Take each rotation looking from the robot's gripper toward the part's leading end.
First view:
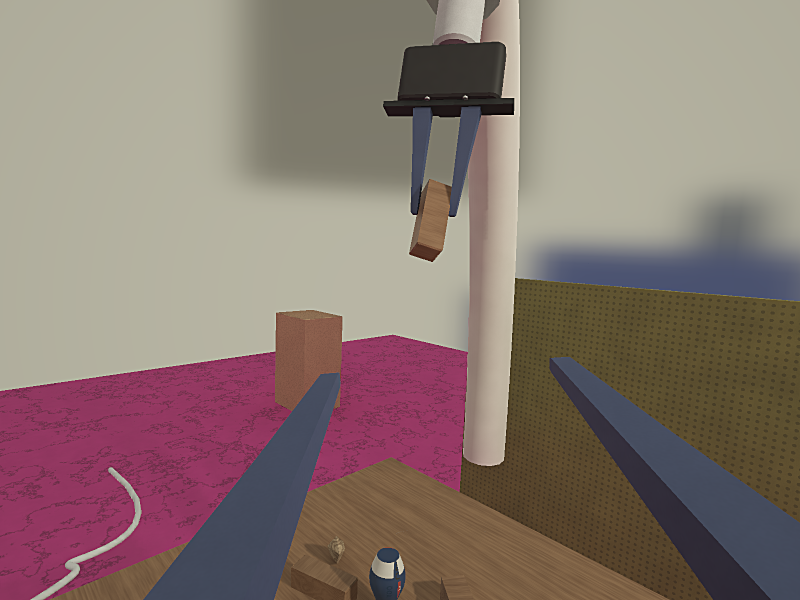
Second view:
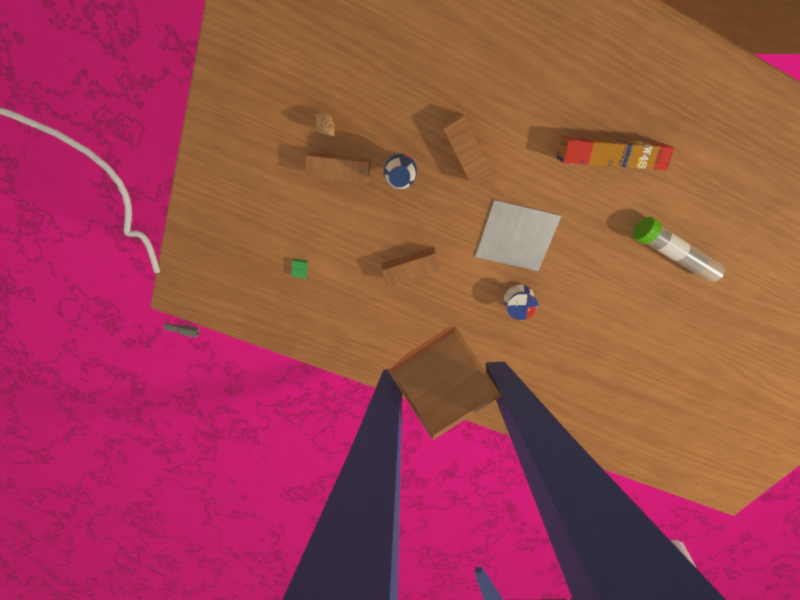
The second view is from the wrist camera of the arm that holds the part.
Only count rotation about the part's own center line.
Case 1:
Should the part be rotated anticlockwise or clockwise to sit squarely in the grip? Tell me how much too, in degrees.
clockwise, 29 deg
